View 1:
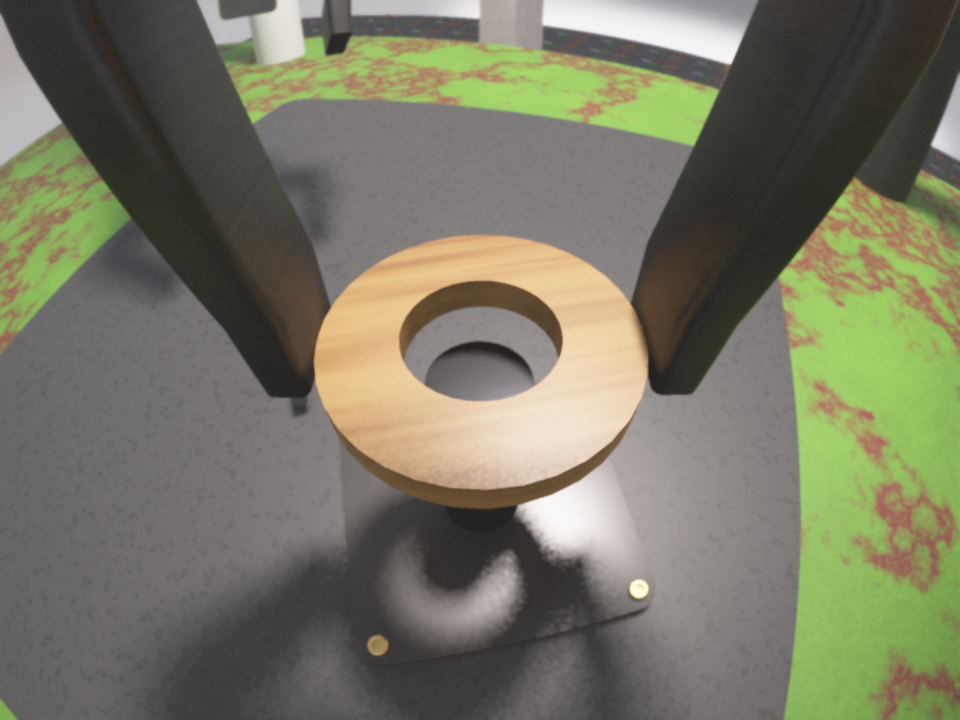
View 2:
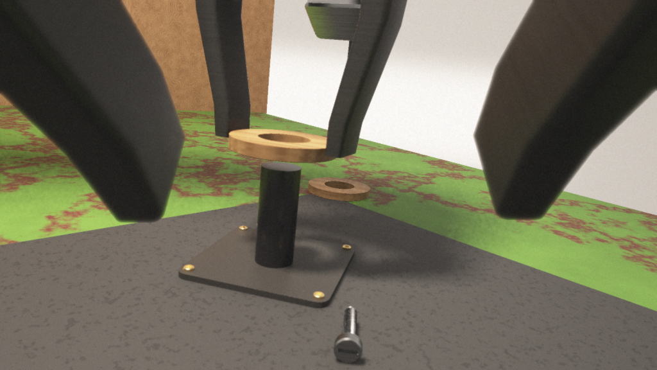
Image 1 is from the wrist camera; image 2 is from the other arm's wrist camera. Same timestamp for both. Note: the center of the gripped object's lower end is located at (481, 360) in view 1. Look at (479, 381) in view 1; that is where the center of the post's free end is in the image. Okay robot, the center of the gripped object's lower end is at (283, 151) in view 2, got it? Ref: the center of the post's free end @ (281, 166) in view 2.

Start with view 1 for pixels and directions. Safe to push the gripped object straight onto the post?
Yes. It's lined up and straight, so guide it straight on.
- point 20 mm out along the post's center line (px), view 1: (478, 309)
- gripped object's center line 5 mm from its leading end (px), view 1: (480, 342)
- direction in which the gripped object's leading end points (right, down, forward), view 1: [0.01, 0.64, 0.76]
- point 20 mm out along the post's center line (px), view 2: (284, 129)
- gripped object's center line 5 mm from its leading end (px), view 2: (284, 141)
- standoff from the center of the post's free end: 8.3 mm
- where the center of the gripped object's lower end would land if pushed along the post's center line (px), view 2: (282, 165)
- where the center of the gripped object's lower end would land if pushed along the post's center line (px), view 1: (481, 387)
